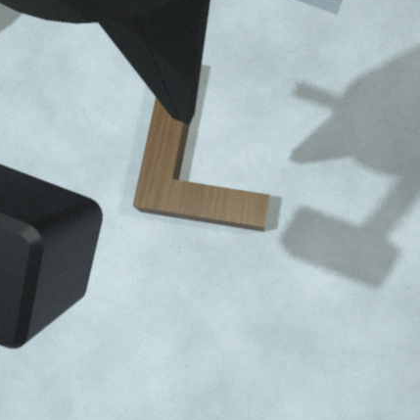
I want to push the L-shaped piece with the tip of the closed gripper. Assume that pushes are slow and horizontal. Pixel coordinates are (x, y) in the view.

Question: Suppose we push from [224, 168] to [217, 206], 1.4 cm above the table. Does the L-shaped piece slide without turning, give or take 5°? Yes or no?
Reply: No
